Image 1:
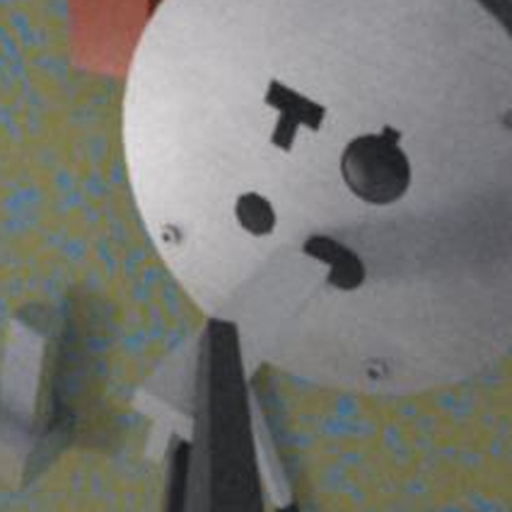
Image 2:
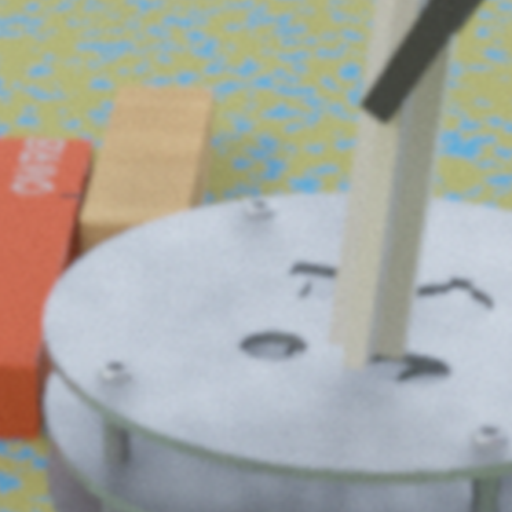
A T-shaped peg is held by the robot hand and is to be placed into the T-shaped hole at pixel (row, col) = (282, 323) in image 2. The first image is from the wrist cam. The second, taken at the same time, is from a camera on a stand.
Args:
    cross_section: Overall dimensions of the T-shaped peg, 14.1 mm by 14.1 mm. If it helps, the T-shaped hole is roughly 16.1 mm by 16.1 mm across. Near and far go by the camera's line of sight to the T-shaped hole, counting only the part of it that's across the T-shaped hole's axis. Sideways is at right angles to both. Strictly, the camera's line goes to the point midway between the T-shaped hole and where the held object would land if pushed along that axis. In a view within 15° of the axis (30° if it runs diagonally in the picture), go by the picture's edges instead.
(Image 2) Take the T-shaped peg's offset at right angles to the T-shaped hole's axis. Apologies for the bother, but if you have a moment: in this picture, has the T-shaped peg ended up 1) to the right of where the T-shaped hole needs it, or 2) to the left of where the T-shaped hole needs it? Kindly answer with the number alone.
1
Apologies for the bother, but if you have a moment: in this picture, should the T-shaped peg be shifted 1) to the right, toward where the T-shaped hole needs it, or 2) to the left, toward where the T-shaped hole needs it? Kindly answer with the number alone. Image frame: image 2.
2
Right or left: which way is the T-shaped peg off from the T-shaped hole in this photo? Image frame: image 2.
It's off to the right.
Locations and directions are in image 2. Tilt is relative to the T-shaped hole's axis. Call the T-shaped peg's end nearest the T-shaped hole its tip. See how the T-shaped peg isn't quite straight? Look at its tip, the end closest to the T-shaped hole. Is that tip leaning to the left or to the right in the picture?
Left
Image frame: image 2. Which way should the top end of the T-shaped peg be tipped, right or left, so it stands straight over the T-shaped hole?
It should be tipped left.
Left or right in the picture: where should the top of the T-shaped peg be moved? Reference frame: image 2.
Left
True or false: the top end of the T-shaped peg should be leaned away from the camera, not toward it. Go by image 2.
False
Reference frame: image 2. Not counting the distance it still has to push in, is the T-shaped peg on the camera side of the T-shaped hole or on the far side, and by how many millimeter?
On the camera side, 40.3 mm.
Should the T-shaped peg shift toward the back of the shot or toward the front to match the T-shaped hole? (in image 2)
Toward the back
